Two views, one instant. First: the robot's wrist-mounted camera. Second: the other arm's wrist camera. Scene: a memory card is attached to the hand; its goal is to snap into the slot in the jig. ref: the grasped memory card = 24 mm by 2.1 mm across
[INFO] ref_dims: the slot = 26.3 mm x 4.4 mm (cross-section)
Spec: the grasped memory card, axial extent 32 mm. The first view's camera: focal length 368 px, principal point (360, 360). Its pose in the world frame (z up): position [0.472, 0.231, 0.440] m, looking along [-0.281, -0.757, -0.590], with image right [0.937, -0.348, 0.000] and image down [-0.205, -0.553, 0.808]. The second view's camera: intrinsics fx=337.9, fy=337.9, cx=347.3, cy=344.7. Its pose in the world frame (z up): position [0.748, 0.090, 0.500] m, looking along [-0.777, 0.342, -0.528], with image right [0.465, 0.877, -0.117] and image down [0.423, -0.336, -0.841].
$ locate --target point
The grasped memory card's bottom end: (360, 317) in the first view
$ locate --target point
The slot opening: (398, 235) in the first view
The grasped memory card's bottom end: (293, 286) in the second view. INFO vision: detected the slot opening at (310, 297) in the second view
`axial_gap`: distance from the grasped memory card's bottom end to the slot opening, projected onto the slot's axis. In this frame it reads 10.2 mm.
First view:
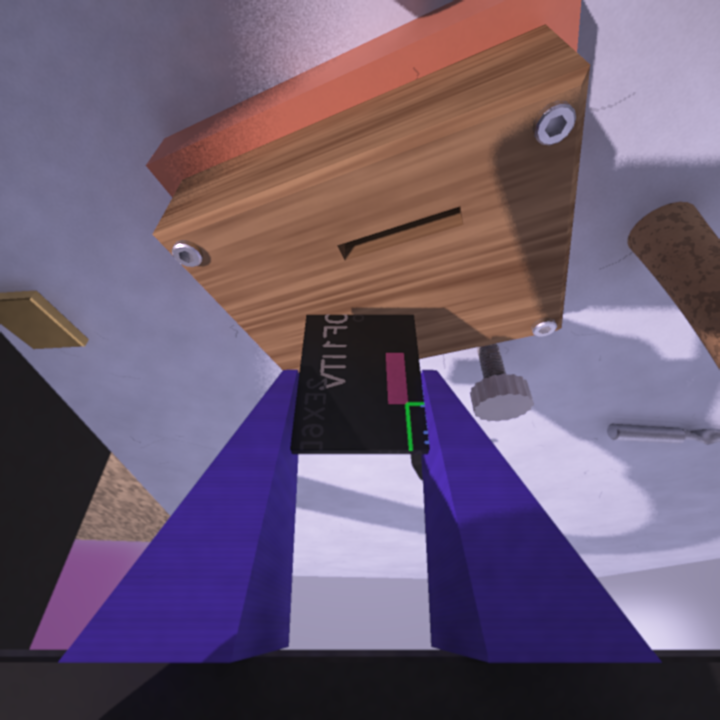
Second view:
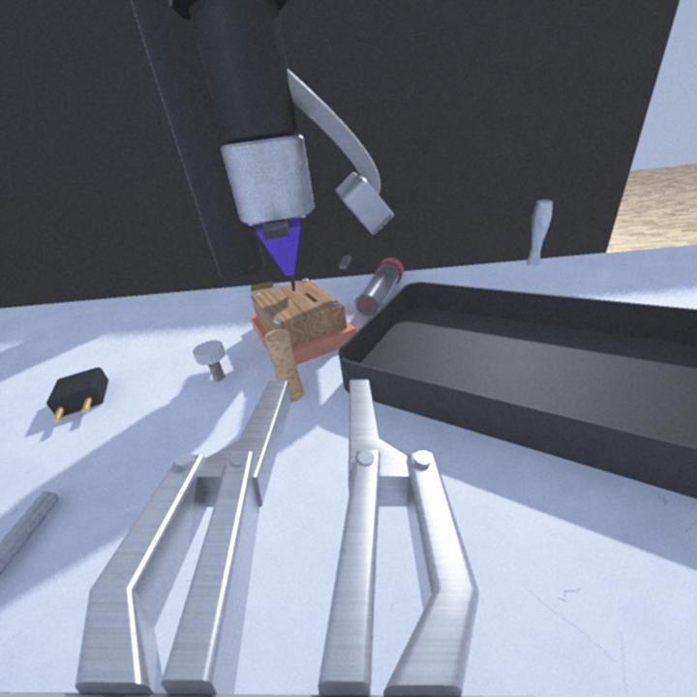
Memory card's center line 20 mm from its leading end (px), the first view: (360, 393)
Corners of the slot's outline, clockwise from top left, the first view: (336, 245), (460, 206), (463, 224), (344, 260)
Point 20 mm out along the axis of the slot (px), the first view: (405, 303)
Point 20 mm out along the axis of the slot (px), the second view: (307, 277)
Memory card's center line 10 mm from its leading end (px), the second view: (291, 276)
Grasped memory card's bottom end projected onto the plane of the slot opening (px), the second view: (296, 296)
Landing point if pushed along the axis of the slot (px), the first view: (360, 285)
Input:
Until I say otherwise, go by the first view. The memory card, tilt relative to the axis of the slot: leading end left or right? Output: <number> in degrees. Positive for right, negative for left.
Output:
0
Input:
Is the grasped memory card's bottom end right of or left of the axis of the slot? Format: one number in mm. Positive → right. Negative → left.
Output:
-9
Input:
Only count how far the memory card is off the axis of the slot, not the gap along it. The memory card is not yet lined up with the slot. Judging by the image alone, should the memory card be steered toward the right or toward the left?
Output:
Toward the right
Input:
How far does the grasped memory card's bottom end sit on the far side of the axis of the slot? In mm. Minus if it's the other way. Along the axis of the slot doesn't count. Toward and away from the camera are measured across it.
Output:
13
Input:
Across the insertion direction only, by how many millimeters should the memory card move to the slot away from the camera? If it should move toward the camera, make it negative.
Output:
-13 mm
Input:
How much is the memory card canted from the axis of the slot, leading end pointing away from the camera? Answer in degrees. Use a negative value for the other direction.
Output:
0
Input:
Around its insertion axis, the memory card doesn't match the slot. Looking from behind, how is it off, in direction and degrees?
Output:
Clockwise by 20°
